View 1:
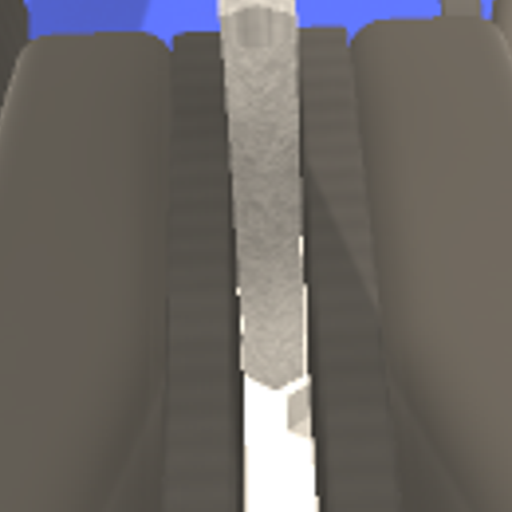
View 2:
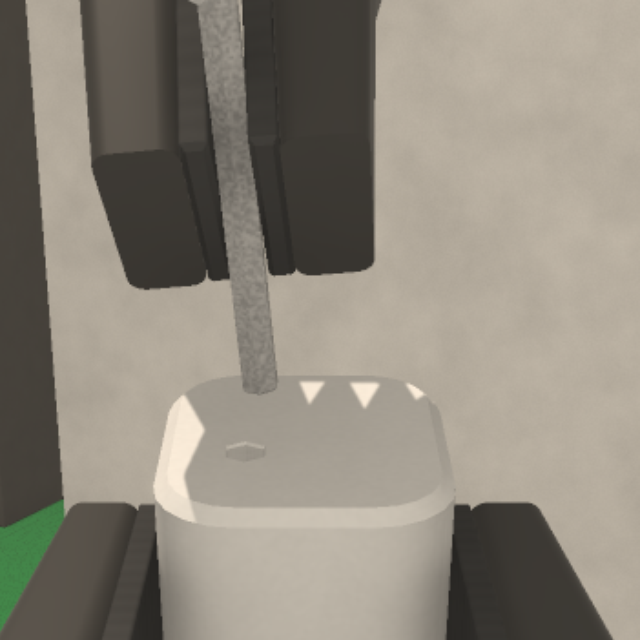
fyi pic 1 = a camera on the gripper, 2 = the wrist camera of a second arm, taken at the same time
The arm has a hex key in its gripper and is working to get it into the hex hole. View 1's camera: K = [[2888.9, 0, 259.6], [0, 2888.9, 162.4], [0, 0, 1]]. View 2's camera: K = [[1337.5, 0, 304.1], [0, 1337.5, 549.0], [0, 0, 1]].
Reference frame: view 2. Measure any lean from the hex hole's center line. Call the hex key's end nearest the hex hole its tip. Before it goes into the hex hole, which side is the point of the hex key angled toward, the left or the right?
It's angled toward the right.
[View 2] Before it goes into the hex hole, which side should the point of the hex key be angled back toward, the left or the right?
It should be angled back toward the left.
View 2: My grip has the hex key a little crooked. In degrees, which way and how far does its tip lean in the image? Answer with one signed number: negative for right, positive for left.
-5.0°
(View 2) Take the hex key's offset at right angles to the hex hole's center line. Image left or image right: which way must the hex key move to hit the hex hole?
Image left
